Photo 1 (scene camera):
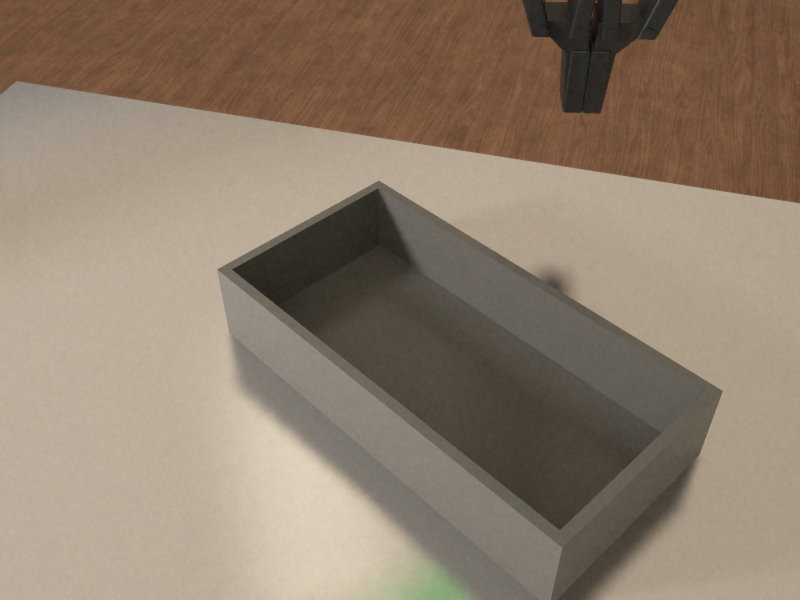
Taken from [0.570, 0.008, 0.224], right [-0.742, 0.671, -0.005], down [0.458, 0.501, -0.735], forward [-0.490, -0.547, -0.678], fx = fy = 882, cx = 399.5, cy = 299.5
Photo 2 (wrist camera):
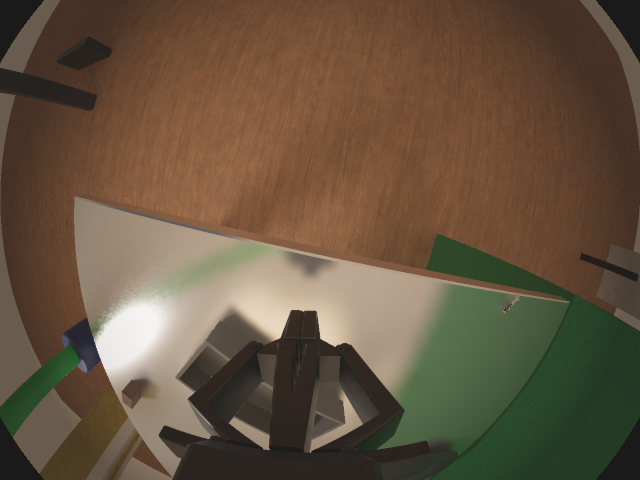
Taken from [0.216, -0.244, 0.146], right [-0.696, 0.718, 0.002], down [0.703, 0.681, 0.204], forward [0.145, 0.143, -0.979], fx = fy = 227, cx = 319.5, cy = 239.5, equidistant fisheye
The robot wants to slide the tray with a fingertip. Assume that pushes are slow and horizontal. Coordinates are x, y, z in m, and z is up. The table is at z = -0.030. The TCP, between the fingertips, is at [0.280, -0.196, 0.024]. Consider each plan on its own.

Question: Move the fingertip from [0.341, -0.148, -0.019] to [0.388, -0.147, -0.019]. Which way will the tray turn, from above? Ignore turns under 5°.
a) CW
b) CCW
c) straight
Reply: c

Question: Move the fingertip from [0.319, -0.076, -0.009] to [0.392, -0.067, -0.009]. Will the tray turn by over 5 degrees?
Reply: Yes.

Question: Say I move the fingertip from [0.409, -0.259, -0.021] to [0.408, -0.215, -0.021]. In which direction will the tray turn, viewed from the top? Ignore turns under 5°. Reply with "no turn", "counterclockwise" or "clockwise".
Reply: no turn
